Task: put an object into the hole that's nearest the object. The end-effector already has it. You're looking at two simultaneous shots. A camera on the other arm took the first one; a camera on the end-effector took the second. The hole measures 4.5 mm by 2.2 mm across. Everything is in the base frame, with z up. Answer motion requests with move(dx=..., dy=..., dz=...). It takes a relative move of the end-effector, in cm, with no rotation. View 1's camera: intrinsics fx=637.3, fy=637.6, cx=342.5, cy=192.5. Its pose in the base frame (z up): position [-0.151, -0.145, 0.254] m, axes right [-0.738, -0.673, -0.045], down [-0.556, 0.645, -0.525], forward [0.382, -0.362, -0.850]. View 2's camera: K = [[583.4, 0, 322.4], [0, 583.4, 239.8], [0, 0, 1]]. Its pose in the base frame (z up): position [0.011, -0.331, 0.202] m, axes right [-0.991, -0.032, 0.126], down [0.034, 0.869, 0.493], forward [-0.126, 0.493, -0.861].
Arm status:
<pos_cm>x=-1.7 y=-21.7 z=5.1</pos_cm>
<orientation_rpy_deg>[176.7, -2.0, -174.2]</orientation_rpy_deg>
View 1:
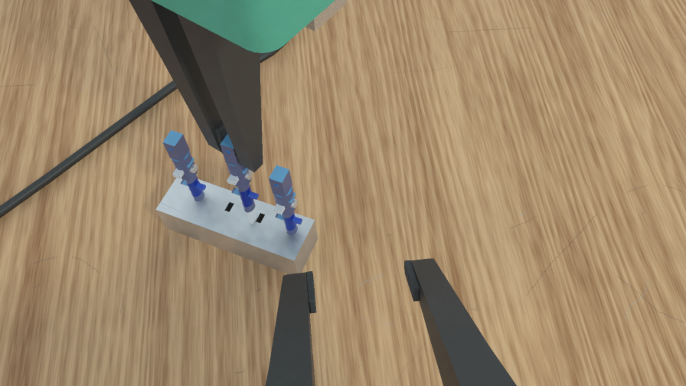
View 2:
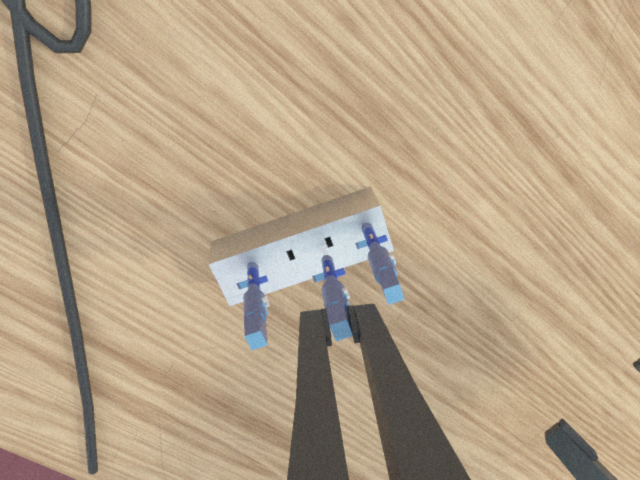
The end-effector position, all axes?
x=-1.7 y=-21.7 z=5.1
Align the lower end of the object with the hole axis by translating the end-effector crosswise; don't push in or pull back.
move(dx=-0.2, dy=-0.3, dz=0.0)
